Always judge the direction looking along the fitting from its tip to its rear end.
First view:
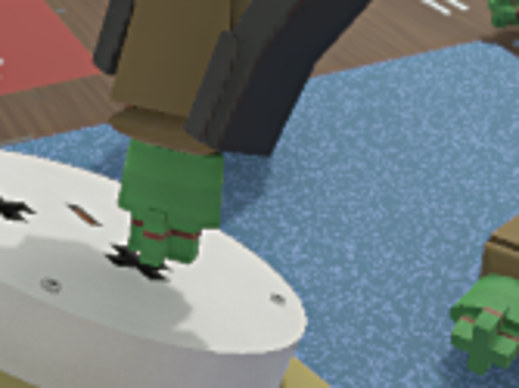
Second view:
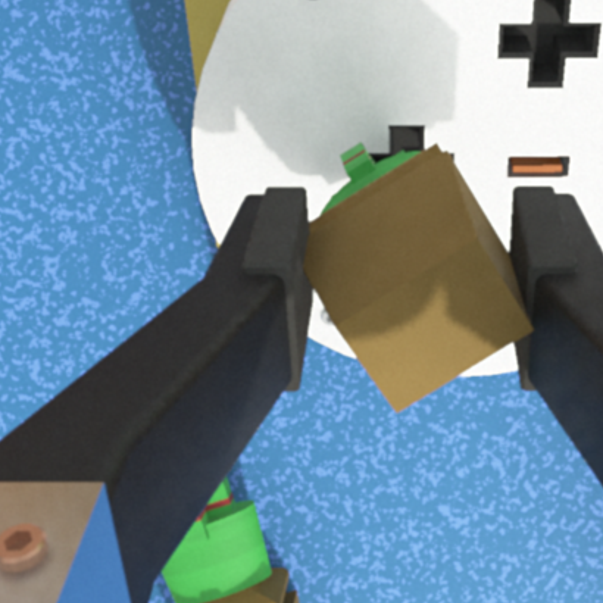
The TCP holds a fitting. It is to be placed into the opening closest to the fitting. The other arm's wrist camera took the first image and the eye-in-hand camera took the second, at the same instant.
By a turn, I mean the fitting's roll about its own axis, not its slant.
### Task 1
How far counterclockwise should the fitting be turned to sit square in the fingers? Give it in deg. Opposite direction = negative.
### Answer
31

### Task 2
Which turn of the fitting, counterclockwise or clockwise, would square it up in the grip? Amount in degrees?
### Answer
31 degrees counterclockwise

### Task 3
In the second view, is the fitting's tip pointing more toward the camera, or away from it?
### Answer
Away

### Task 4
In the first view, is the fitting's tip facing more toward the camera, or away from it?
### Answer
Away
